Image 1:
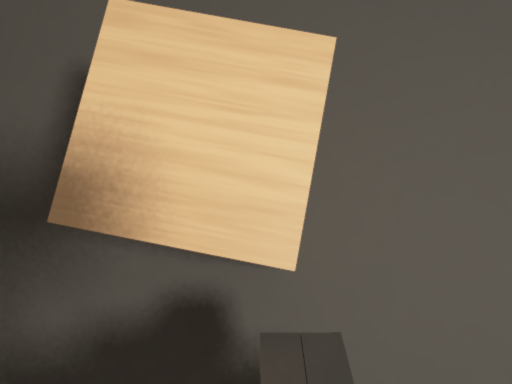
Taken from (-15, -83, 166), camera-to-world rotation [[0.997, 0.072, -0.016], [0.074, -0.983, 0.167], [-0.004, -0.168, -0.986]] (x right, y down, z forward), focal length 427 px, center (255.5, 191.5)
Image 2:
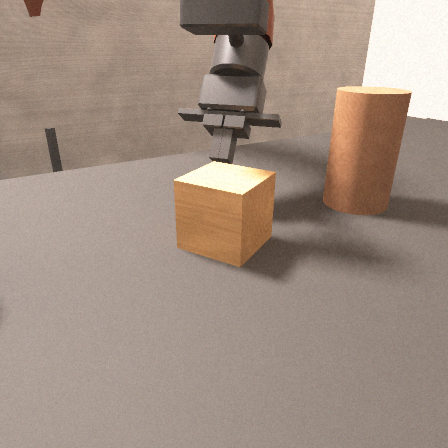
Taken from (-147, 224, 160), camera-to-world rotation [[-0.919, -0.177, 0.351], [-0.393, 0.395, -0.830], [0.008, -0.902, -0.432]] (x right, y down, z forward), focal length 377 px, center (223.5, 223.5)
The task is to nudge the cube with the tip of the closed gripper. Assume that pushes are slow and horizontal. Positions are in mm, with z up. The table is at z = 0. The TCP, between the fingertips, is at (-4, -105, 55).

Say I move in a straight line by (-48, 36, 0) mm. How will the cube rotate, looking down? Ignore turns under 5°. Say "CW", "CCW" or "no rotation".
CW

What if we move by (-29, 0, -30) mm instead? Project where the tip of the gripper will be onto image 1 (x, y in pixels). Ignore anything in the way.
(197, 332)

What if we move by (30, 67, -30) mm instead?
(389, 140)
